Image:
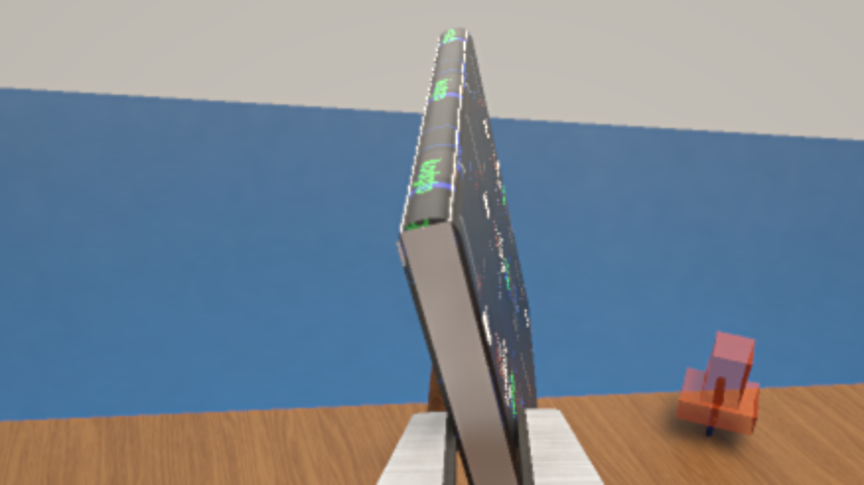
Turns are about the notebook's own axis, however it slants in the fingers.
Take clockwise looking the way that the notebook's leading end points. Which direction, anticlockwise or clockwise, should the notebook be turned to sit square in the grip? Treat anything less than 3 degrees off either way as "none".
clockwise
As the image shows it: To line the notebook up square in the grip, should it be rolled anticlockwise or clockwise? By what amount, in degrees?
11 degrees clockwise
